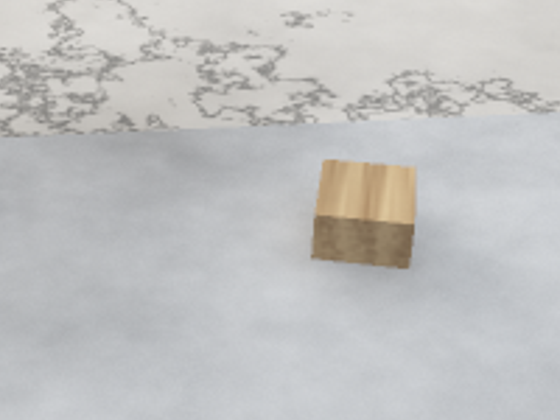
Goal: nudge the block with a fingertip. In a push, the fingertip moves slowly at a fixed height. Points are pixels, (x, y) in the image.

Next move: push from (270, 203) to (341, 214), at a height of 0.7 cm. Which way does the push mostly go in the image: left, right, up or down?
right

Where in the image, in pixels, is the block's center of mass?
(364, 212)

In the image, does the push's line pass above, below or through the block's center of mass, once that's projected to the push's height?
Through it

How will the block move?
It slides along with almost no turn.
